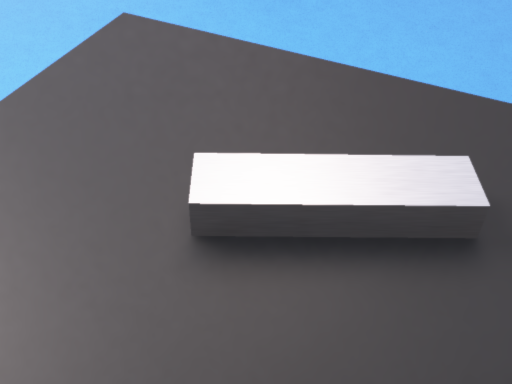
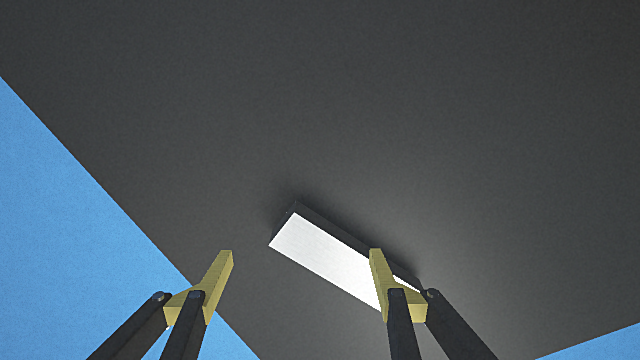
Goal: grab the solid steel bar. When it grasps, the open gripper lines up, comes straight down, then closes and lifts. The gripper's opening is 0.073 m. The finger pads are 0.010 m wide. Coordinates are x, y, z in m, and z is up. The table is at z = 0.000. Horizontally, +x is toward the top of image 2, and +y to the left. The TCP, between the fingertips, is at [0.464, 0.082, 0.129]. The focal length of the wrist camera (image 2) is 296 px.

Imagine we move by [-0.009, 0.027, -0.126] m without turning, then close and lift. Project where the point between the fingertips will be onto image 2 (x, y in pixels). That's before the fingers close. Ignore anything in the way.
[279, 183]

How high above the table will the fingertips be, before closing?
0.003 m

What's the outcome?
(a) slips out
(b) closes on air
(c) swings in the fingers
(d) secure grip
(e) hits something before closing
b

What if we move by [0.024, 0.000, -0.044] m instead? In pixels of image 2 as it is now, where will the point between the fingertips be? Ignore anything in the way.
[303, 183]

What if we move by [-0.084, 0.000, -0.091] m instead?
[308, 272]

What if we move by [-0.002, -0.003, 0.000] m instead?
[306, 260]

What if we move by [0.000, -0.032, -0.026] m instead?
[355, 231]
